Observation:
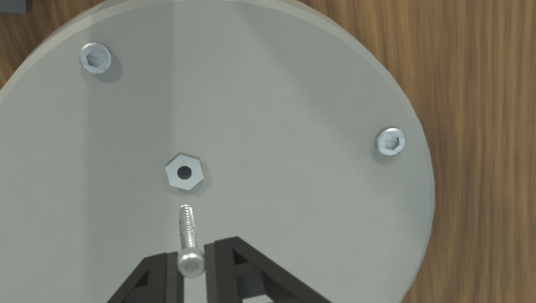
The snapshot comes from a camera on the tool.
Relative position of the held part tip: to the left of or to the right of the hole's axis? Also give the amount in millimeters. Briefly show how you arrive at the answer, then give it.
Leading end at [185, 211], hole at [184, 172]
Gap along the axis ≈ 25.5 mm
Pushed straight in, it lands at [185, 159]
Its miss has a component of 0.7 px right
Scale that way ≈ 4.4 px/mm
Offset = 0.7 / 4.4 = 0.2 mm
Answer: Right, 0.2 mm
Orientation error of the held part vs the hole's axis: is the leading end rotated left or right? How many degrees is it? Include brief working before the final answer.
Leading end at [185, 211]
20 mm back along its center line: [191, 266]
If it were straight, that would be at [186, 266]
The difference has a component of 5.4 px right
At about 6.08 px/mm, that's 5.4 / 6.08 = 0.9 mm
Its tail end leans asin(0.9 / 20) = 3° that way, so its leading end points left
Answer: Left, 3°
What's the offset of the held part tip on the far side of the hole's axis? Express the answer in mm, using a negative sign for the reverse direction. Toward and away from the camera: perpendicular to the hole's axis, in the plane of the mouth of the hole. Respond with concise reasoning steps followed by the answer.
Leading end at [185, 211], hole at [184, 172]
Gap along the axis ≈ 25.5 mm
Pushed straight in, it lands at [185, 159]
Its miss has a component of 13.3 px to the near side
Scale that way ≈ 4.05 px/mm
Offset = 13.3 / 4.05 = 3.3 mm
Answer: -3.3
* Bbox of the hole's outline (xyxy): [177, 166, 192, 179]
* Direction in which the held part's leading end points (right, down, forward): [-0.06, -0.47, 0.88]
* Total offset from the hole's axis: 3.3 mm
